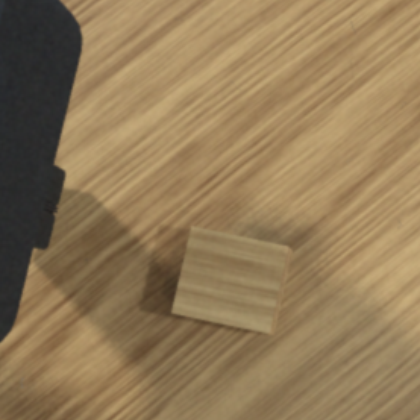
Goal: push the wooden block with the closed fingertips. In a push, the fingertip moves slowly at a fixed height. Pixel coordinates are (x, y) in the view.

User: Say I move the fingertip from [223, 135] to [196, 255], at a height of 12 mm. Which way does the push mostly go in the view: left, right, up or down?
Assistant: down

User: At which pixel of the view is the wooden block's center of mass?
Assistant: [233, 281]

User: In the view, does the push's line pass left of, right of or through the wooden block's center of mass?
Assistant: Left of it

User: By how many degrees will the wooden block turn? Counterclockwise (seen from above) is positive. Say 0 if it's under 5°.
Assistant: 41
